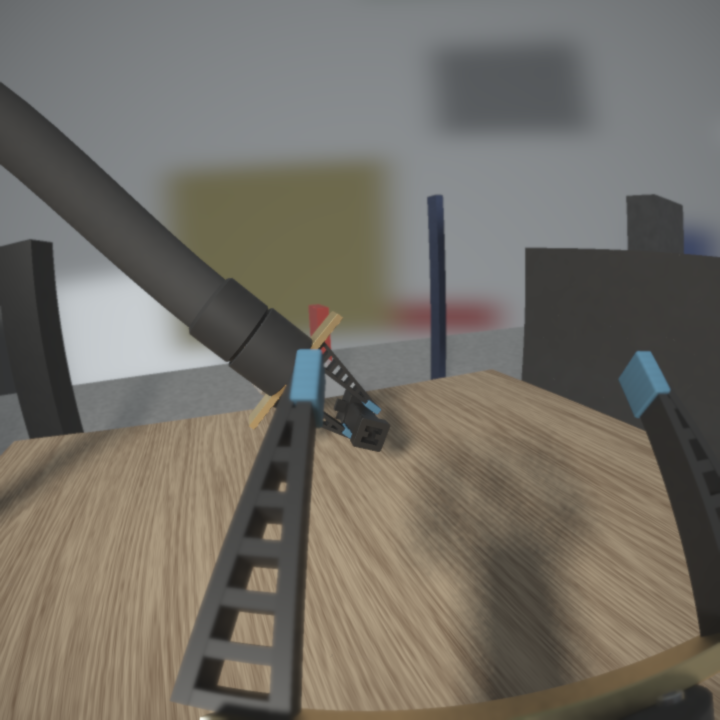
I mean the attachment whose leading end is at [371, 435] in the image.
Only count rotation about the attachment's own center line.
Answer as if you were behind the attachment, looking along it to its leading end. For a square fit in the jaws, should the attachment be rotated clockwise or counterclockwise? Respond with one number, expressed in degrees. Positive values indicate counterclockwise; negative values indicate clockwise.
20.8
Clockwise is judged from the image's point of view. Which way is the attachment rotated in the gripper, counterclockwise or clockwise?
Counterclockwise
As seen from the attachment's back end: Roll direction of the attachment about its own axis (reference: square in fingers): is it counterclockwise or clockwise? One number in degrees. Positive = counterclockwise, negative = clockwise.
-20.8
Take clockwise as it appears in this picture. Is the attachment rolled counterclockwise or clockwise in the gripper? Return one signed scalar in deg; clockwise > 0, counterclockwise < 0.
-20.8
